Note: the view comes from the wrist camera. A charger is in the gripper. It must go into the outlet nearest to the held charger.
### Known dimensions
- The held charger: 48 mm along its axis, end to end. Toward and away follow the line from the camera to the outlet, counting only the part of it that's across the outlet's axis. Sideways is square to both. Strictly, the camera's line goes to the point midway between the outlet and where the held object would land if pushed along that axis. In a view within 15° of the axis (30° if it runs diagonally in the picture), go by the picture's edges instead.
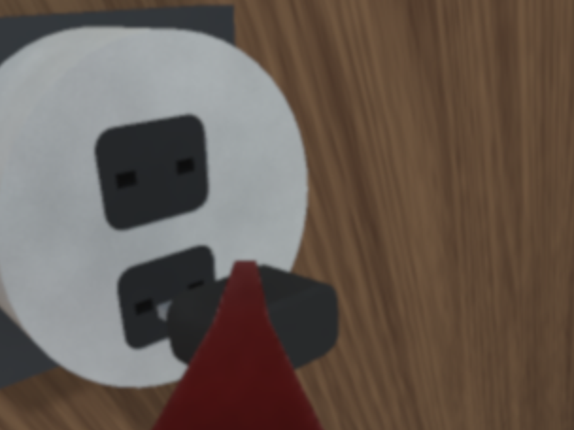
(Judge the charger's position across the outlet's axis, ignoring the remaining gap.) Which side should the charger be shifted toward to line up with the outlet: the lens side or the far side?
the far side

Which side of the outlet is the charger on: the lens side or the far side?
the lens side

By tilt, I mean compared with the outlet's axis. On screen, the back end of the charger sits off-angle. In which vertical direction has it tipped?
Up

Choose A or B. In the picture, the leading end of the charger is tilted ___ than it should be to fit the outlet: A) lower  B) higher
A

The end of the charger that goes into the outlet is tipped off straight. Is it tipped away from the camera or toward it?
away

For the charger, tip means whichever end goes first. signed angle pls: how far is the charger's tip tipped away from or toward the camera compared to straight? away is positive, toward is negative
+4°

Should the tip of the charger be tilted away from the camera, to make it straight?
No

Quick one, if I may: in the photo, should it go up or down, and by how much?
Down, 3.8 mm
